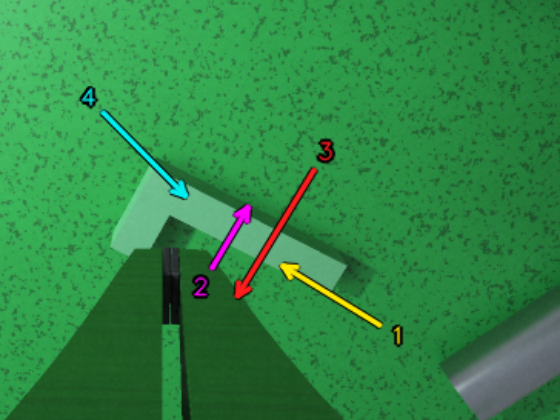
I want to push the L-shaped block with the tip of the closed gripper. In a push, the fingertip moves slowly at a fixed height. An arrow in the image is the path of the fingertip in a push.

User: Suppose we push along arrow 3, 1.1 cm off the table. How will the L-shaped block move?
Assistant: It slides, and turns clockwise by about 45° (seen from above).
